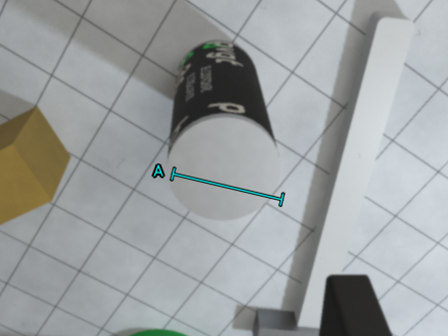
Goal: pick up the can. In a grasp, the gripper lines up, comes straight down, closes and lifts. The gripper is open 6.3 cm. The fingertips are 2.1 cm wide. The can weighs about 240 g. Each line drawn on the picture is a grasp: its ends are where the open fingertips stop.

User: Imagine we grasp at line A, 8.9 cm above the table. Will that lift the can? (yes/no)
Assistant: no
